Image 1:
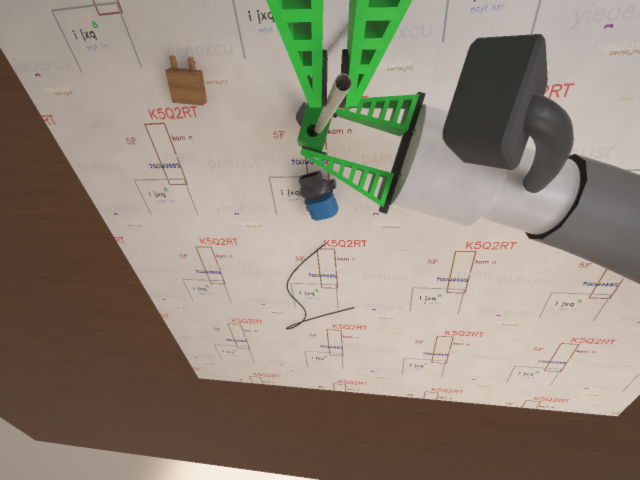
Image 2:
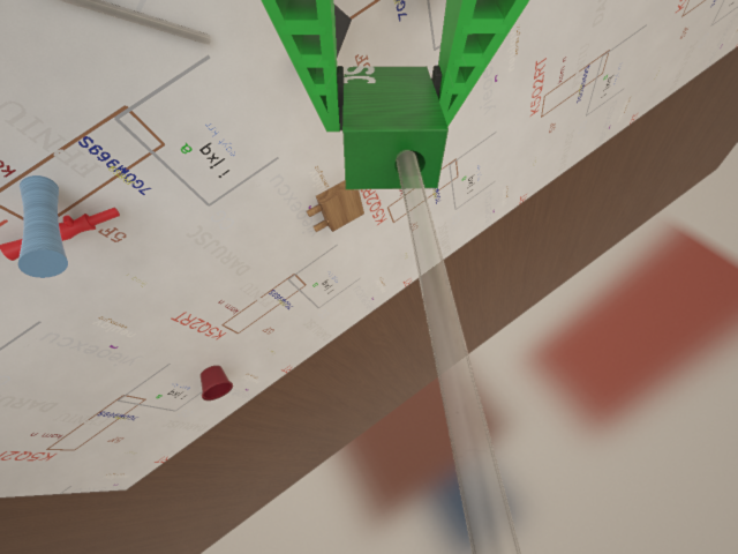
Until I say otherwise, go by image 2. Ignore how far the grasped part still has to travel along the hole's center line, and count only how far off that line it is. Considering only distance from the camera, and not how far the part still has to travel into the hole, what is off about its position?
It is too close to the camera

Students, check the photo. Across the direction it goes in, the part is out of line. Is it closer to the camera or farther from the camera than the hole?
Closer

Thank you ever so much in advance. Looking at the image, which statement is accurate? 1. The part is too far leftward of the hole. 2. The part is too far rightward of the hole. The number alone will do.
1

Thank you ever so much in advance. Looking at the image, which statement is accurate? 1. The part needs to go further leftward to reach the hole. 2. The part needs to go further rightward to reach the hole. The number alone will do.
2

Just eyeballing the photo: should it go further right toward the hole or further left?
It should go further right.

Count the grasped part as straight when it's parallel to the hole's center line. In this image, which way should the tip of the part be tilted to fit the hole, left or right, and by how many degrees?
Right, 2 degrees

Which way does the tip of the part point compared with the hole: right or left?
Left
